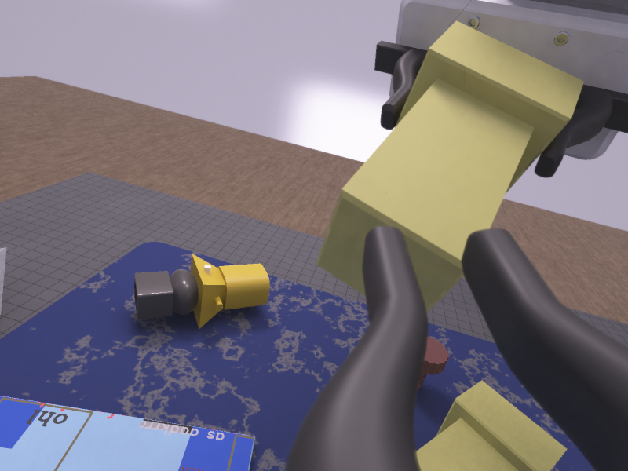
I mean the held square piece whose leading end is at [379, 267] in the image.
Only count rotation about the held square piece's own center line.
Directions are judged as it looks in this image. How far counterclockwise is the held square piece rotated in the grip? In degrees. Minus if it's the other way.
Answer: -13

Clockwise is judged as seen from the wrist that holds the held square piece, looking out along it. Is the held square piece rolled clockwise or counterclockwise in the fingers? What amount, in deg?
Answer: counterclockwise, 13°

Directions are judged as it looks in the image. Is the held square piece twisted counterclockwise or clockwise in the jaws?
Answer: clockwise

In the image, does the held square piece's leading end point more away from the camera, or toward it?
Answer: toward
